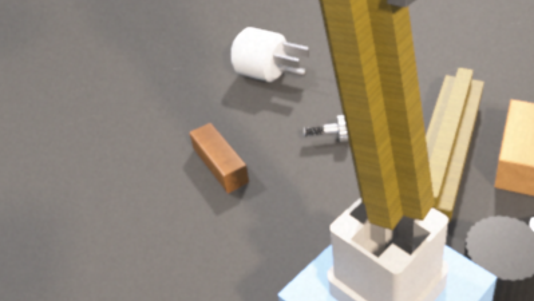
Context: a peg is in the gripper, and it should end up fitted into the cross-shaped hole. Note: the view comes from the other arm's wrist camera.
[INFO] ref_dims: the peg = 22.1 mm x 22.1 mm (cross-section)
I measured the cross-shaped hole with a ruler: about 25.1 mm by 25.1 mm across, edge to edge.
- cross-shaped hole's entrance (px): [389, 223]
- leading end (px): [397, 204]
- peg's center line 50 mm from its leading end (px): [374, 69]
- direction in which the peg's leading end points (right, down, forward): [0.17, 0.85, 0.51]
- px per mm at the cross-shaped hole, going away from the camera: 2.5
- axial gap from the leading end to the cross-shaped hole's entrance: 5 mm
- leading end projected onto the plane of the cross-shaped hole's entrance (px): [397, 214]
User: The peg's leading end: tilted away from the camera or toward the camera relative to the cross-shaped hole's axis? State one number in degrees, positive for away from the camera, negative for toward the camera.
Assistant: -7
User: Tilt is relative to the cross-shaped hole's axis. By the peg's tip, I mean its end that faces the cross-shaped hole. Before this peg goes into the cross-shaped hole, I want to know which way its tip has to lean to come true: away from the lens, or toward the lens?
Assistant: Away from the lens
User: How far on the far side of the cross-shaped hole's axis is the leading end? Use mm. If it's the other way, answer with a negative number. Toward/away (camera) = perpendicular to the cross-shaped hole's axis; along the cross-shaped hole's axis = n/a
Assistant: 4
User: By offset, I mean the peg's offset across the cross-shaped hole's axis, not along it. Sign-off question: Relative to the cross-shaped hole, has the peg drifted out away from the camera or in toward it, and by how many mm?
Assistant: Out away from the camera, 4 mm
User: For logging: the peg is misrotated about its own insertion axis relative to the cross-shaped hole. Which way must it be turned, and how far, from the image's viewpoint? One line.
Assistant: clockwise 9 degrees
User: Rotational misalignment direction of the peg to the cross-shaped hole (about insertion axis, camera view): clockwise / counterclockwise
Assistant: counterclockwise
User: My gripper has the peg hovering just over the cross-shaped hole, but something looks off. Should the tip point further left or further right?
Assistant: Further left.
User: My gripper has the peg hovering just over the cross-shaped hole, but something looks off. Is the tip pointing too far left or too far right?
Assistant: Too far right.
